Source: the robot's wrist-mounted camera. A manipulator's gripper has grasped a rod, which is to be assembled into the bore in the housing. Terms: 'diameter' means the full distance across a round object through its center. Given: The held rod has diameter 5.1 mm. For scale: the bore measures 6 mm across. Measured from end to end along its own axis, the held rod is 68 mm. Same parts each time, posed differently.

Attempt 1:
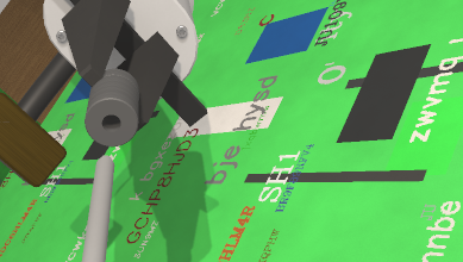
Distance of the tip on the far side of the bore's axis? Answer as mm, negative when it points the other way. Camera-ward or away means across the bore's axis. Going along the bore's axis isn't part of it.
0.1

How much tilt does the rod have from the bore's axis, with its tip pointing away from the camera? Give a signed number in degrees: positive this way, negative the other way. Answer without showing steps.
0

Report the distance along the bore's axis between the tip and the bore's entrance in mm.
23.6 mm

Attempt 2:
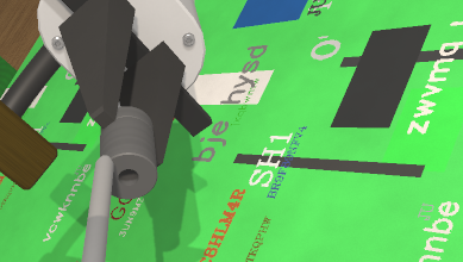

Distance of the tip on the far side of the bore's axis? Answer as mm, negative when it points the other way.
-6.5

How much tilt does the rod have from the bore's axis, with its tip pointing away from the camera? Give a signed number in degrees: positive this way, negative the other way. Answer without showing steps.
6

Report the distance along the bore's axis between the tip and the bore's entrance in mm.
0.3 mm

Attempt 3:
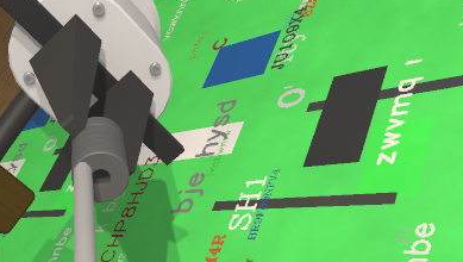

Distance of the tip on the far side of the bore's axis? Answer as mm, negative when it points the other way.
-5.4

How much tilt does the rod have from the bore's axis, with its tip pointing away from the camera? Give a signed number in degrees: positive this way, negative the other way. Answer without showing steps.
0

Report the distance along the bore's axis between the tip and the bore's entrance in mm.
2.6 mm

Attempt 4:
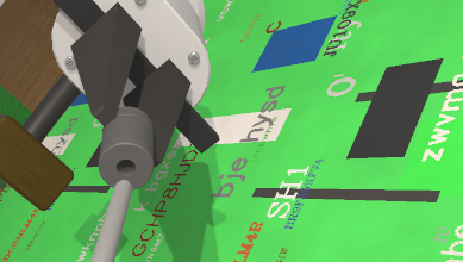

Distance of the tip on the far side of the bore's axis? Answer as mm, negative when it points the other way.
-1.1

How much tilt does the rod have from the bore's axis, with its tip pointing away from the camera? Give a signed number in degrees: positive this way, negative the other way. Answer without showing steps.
8

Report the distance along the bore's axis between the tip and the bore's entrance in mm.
11.4 mm

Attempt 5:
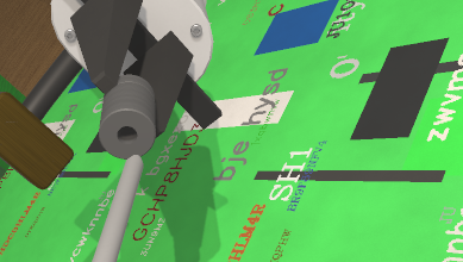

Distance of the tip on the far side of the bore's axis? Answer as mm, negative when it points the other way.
1.1

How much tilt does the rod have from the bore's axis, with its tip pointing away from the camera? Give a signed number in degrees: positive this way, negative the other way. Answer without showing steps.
0

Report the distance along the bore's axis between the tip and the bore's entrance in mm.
12.0 mm

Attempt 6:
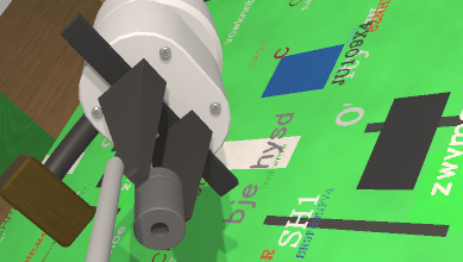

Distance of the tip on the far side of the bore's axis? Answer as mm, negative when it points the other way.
-29.6

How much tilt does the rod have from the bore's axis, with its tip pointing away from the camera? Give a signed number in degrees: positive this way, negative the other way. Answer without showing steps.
0

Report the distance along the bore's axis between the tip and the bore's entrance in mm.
8.6 mm

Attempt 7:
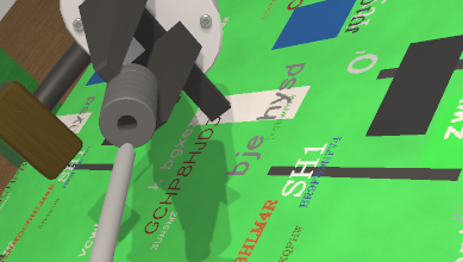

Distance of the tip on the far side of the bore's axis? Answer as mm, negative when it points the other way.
0.7

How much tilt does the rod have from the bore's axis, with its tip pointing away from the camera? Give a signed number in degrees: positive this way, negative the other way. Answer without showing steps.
-3

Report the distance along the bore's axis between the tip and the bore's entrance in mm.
12.4 mm
